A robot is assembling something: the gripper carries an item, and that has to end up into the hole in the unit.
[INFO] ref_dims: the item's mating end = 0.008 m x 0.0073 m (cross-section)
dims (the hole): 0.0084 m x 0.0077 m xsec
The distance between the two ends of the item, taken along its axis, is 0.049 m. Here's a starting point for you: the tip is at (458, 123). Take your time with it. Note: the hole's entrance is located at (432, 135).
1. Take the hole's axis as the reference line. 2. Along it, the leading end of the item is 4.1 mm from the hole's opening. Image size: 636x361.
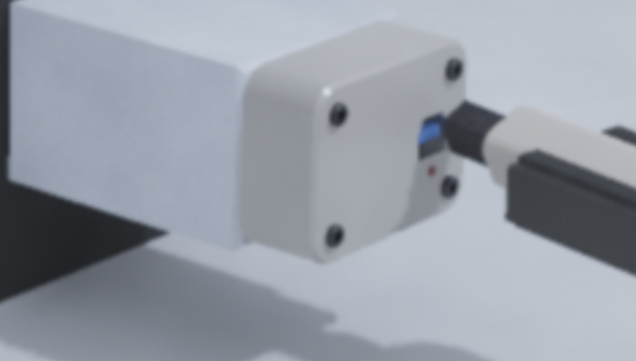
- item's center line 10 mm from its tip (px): (500, 140)
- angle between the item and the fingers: 4 degrees
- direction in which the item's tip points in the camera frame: [-0.67, -0.24, 0.71]
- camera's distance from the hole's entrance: 69.6 cm
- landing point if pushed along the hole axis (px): (439, 118)
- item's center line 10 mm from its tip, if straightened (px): (504, 136)
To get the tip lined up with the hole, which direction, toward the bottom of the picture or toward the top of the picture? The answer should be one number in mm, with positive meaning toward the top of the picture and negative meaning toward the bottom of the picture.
-3.4
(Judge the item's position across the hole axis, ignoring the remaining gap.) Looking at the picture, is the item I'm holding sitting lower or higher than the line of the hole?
higher
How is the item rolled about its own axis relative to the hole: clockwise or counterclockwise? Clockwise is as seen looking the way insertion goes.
counterclockwise
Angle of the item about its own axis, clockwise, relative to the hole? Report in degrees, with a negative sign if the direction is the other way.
-26
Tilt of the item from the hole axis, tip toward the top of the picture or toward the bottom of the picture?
up
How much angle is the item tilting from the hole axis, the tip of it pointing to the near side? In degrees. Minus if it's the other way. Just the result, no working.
-5
